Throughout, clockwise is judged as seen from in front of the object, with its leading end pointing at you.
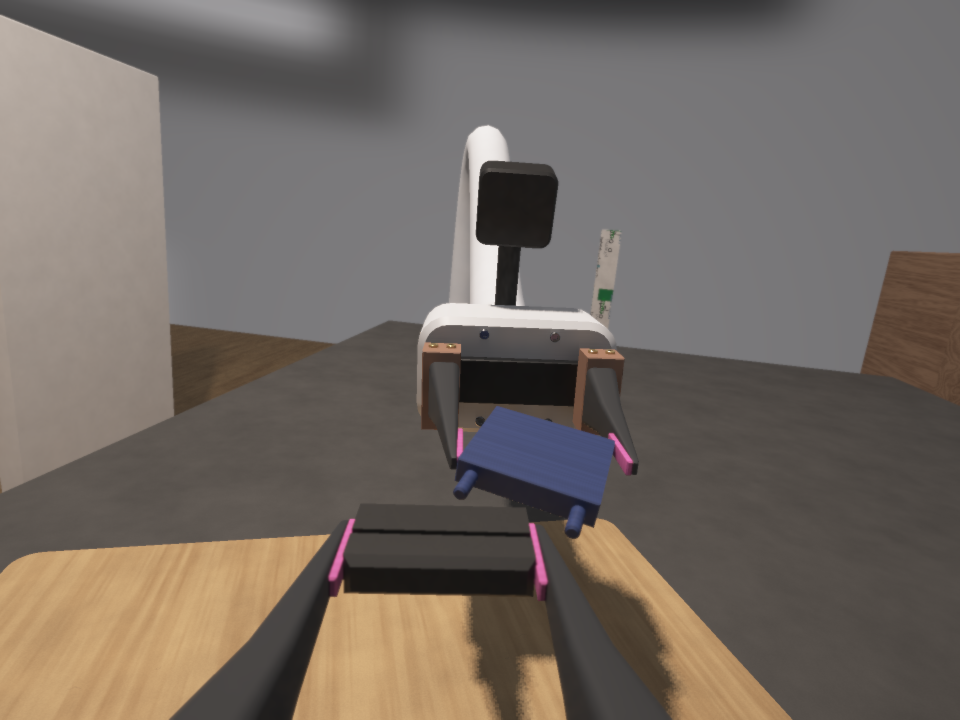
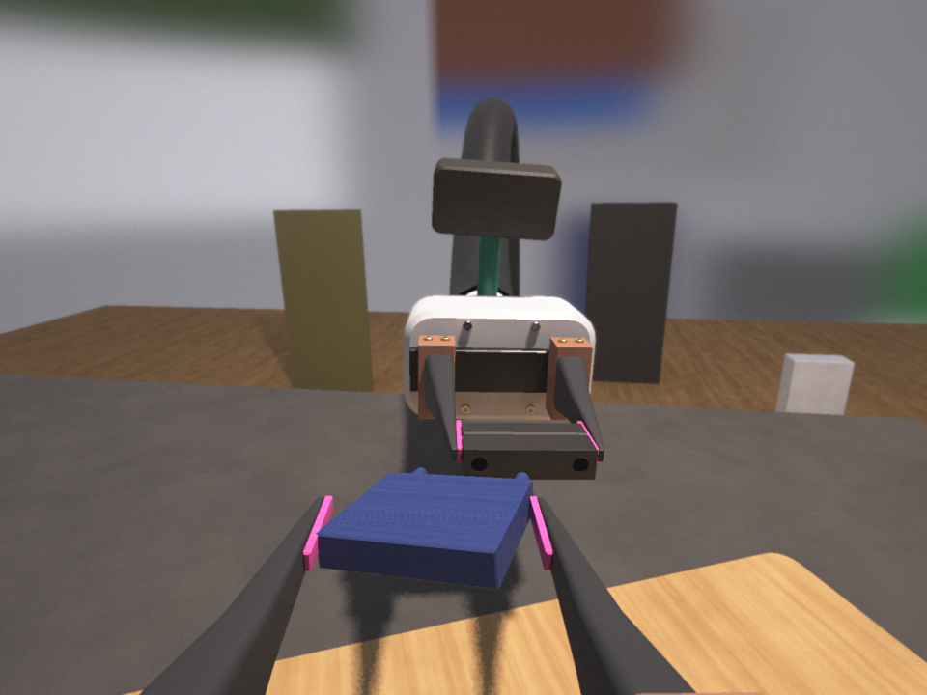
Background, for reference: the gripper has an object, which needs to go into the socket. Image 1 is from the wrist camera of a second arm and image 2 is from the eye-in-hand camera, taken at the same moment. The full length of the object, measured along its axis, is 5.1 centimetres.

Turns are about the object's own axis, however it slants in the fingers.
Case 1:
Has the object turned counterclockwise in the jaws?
No
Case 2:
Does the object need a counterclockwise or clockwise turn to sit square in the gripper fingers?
Counterclockwise
